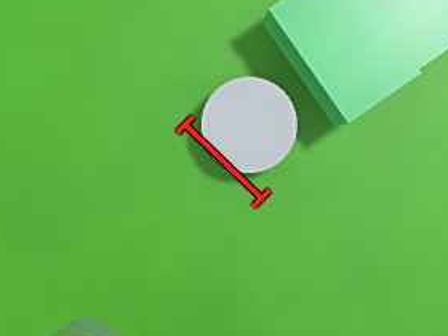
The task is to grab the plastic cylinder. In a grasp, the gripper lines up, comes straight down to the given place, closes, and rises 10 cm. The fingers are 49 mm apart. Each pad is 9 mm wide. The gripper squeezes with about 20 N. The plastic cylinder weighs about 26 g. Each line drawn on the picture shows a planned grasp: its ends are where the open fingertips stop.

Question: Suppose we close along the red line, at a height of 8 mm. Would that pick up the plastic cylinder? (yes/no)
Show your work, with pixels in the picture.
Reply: Open fingertips: (185, 124) and (261, 198)
Way in: clear.
The fingers overlap it by 12 mm from their tips.
They meet a corner or a slope.
That's too steep for friction to hold.
Answer: no
